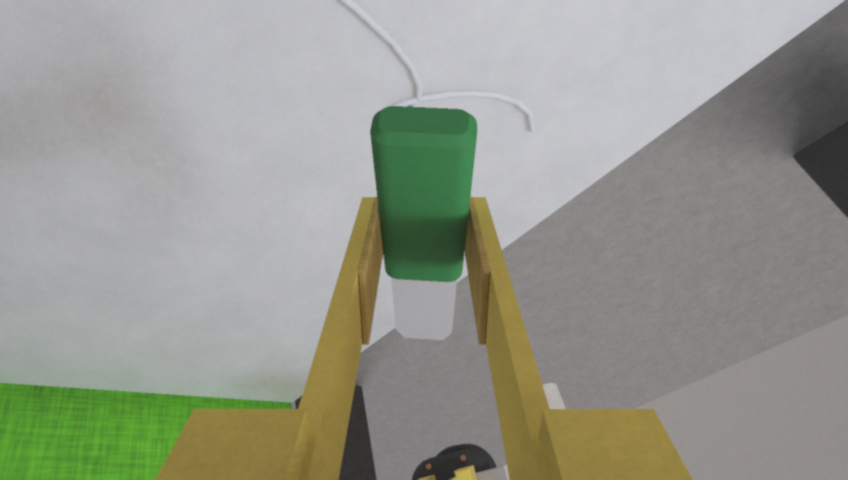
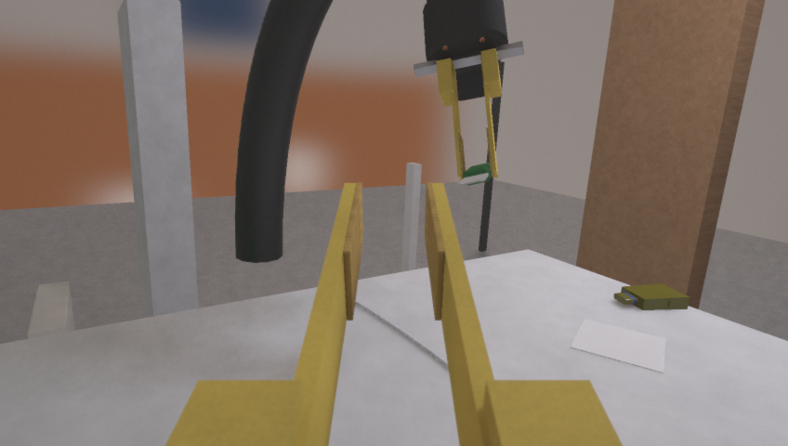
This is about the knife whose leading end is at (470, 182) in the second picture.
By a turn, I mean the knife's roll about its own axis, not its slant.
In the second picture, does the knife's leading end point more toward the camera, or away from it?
toward
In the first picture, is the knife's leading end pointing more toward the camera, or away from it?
away
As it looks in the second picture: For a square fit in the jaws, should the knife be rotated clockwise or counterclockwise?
clockwise
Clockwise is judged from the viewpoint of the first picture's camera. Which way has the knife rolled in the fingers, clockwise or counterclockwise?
clockwise
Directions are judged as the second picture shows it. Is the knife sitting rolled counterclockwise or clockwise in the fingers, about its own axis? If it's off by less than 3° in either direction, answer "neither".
counterclockwise
